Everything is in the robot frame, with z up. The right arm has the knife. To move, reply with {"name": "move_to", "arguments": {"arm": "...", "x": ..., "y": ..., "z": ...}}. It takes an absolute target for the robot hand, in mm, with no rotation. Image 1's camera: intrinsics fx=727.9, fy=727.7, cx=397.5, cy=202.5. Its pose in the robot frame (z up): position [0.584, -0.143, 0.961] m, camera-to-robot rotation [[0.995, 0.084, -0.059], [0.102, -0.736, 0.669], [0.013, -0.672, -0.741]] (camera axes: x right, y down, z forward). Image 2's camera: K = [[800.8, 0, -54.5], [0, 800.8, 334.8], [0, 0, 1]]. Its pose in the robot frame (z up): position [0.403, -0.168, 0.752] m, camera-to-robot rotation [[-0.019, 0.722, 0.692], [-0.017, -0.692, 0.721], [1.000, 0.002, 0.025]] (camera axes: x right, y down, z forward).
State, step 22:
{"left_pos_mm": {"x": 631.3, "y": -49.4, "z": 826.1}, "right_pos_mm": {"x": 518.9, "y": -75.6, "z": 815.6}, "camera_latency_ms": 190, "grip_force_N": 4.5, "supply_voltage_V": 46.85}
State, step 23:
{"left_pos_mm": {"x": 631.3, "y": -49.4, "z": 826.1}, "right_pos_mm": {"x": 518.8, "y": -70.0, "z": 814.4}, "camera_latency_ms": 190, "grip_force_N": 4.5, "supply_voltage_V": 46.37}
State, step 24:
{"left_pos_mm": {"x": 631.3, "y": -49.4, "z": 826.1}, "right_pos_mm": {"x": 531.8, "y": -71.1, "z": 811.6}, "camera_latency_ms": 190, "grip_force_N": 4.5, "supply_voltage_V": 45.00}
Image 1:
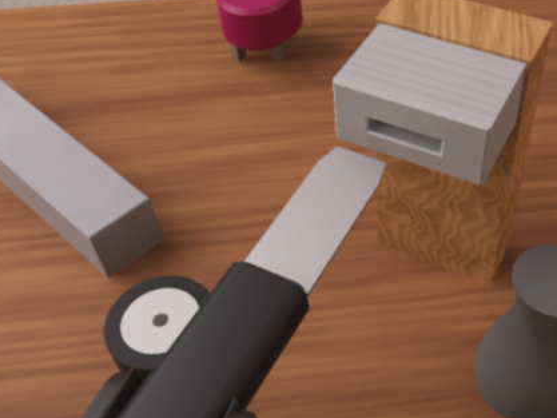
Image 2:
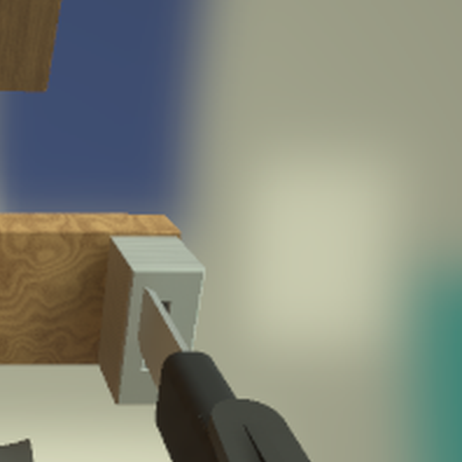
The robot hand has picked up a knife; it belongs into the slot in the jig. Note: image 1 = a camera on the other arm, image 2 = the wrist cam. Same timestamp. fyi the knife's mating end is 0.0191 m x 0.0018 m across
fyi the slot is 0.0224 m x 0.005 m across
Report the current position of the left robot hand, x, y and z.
{"x": 631.3, "y": -49.4, "z": 826.1}
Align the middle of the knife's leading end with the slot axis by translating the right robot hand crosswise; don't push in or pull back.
{"name": "move_to", "arguments": {"arm": "right", "x": 541.9, "y": -74.5, "z": 818.5}}
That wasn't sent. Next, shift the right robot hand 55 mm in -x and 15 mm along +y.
{"name": "move_to", "arguments": {"arm": "right", "x": 476.8, "y": -56.1, "z": 811.6}}
